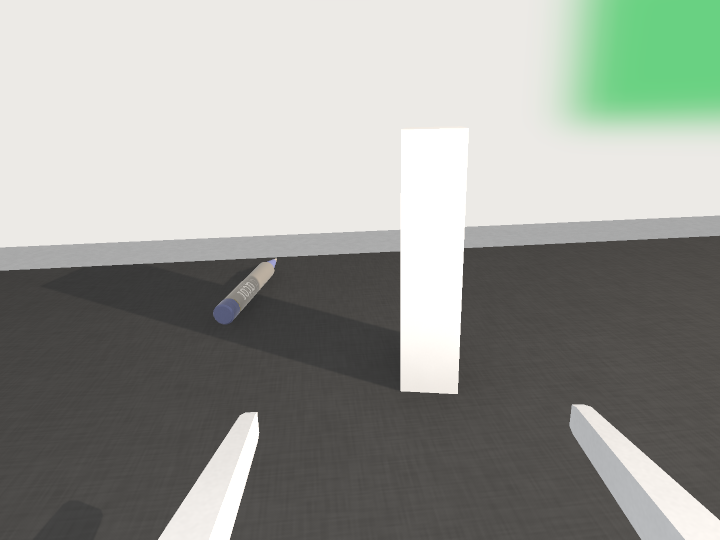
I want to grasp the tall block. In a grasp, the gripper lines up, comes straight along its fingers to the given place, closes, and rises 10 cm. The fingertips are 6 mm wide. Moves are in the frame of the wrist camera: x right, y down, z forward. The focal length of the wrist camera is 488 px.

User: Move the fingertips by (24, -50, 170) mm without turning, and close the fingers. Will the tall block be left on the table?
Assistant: No
